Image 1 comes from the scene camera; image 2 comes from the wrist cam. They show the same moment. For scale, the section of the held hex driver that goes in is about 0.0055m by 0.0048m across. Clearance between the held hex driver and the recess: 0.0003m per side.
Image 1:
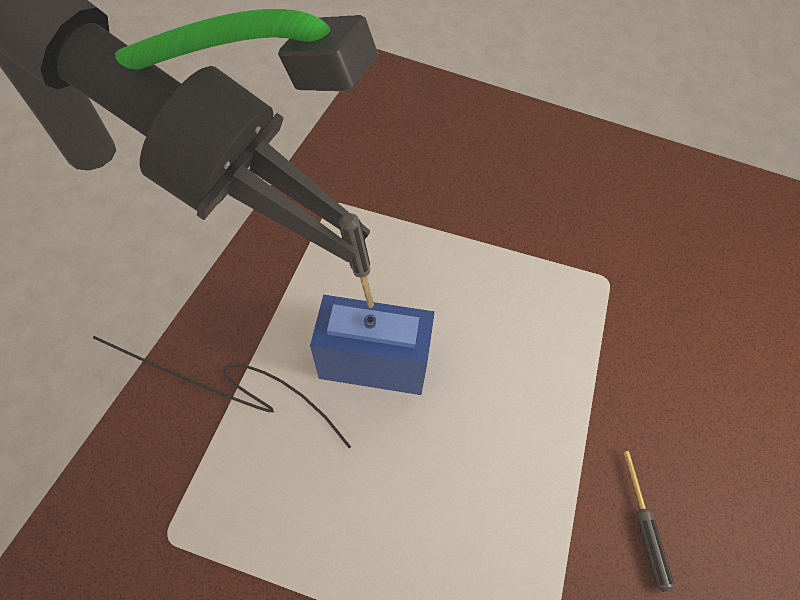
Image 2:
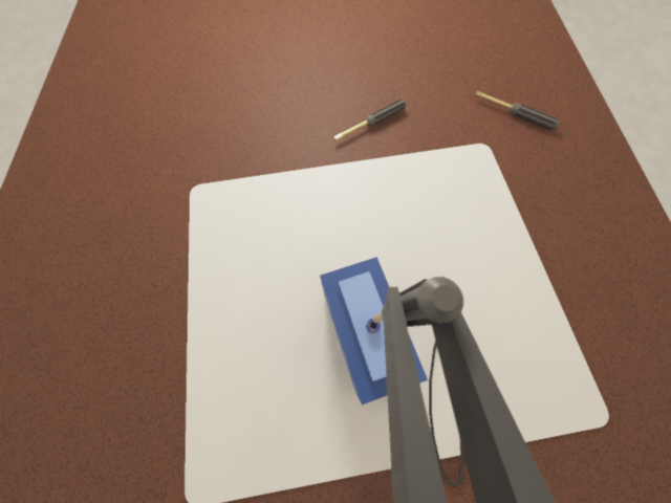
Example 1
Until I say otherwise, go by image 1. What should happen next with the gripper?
Swing the held hex driver's upper end 6.3 degrees to the right, pivoting on its lower end. Turn it 17.7 degrees anticlockwise, as seen from its upper end. Shift the held hex driver 1.1 mm to the left. Then push it straight in.

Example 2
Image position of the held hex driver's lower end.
[370, 305]

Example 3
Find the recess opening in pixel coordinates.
[370, 319]

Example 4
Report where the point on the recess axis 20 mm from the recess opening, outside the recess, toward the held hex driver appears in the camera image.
[369, 308]

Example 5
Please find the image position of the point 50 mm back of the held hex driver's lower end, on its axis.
[362, 273]

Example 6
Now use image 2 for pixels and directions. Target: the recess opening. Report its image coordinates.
[373, 325]

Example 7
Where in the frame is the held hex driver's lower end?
[376, 318]

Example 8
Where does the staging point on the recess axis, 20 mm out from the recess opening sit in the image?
[376, 321]

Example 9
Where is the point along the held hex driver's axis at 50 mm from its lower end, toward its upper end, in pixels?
[392, 313]

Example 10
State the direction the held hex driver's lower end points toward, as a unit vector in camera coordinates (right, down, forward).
[-0.04, 0.27, 0.96]

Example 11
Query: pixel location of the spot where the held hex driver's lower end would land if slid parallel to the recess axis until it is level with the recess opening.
[372, 323]

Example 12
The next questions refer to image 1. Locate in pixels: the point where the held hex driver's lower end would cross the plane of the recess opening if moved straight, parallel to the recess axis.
[371, 319]
